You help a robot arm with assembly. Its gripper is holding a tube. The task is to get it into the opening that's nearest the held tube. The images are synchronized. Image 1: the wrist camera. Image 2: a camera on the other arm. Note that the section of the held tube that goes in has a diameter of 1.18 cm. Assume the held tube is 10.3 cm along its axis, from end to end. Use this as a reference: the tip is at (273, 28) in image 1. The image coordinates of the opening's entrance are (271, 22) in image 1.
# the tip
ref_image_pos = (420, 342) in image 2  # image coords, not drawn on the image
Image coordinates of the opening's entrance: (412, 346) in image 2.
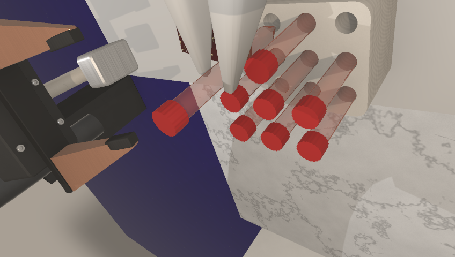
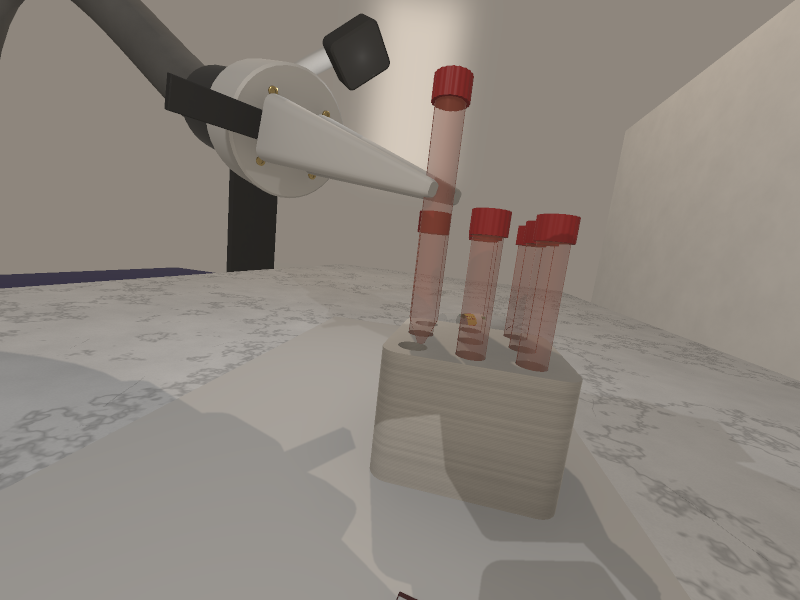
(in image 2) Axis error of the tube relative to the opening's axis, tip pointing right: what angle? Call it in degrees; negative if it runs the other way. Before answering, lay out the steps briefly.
Tip at (420, 342)
50 mm back along its center line: (435, 221)
If it were straight, that would be at (435, 221)
The difference has a component of 0.0 px left
At about 2.52 px/mm, that's 0.0 / 2.52 = 0.0 mm
Its back end leans asin(0.0 / 50) = 0° that way
Answer: 0

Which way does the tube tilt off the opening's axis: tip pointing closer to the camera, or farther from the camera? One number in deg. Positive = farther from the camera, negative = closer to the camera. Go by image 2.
0
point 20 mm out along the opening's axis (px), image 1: (255, 36)
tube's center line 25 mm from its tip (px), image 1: (253, 45)
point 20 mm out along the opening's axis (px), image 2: (418, 299)
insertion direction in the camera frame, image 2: [-0.11, 0.98, 0.15]
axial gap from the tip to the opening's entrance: 1.5 mm
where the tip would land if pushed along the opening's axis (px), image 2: (420, 346)
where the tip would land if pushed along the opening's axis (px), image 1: (274, 27)

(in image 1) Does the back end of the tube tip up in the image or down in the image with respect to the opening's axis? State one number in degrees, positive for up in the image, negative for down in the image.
0
